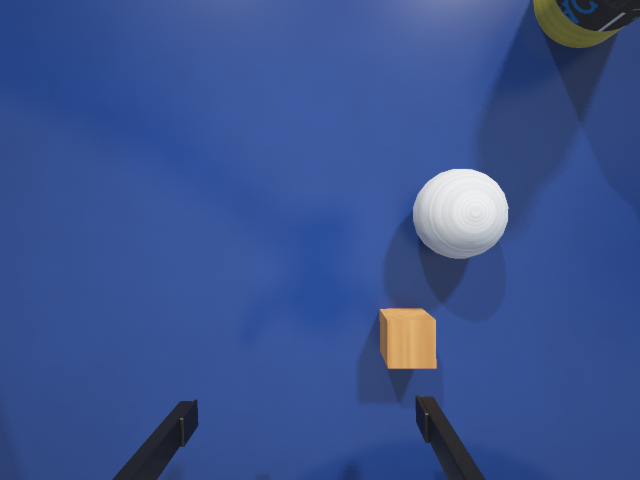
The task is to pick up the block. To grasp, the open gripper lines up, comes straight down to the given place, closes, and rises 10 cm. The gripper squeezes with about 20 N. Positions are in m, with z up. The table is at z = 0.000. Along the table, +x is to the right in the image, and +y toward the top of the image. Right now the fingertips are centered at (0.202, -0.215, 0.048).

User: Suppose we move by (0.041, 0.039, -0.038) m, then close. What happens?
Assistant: The fingers miss it, and close on air.
